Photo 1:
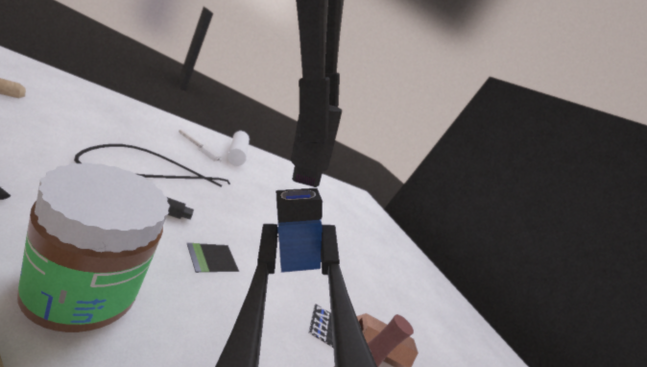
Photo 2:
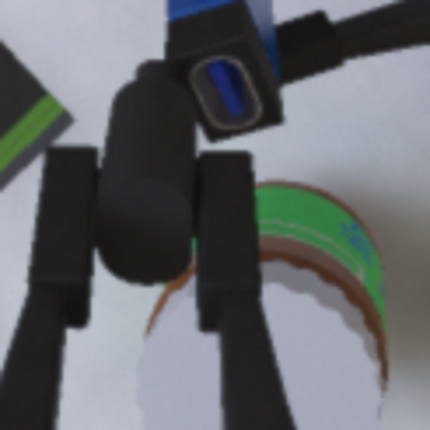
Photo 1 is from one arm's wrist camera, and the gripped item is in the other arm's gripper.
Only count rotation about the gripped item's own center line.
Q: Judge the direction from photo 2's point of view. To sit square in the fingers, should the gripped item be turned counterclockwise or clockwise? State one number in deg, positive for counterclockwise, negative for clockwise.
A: -5

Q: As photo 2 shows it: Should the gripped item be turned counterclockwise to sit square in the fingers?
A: no

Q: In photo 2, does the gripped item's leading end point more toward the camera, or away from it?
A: away
